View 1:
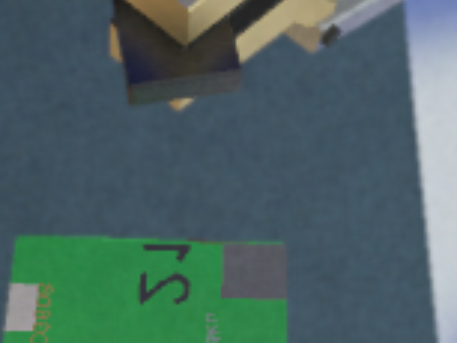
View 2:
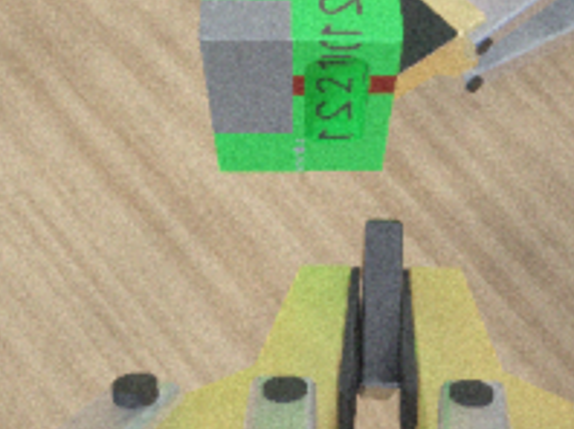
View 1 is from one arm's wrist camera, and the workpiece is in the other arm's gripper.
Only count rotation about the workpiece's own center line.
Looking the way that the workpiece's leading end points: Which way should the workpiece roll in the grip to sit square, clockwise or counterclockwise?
Counterclockwise
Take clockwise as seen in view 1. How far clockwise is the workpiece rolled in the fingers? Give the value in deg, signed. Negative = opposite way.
-3
